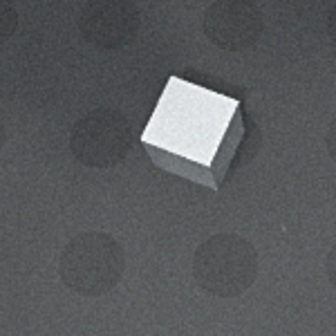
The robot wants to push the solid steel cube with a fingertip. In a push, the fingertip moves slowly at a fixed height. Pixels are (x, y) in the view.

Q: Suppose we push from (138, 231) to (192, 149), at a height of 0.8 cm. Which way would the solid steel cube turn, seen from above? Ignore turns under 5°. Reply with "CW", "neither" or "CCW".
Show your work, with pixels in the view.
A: In the view, it goes mostly up.
The center of mass is at (195, 135). Projected to the push's height, it's at (197, 141).
The push's line passes through the center of mass.
Pushing up, through the center of mass, slides it with almost no turn.
Answer: neither
